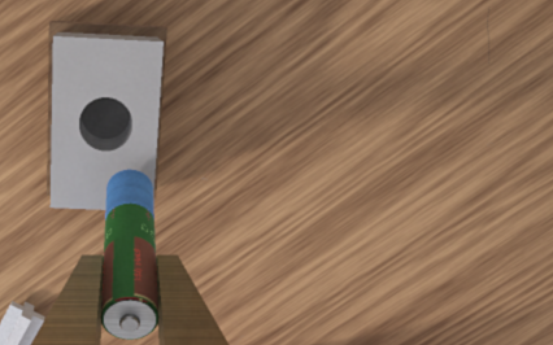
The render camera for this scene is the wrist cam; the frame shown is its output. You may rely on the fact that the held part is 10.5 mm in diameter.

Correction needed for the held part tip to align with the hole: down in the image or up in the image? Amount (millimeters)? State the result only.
14 mm up

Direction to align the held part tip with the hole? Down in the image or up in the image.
Up

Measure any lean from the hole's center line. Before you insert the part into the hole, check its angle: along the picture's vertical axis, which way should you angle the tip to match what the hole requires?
Down

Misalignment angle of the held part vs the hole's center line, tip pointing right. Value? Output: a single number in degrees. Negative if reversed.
+1.8

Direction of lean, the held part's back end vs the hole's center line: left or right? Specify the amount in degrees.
1.8° left

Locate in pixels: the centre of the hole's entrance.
[105, 124]

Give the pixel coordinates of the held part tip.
[129, 188]

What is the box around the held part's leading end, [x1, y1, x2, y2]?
[107, 169, 152, 207]

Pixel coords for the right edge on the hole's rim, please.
[132, 124]

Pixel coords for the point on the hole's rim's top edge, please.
[105, 97]

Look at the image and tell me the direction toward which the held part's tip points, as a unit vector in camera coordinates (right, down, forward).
[0.00, -0.62, 0.78]

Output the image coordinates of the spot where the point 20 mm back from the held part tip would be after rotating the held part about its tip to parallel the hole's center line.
[133, 212]
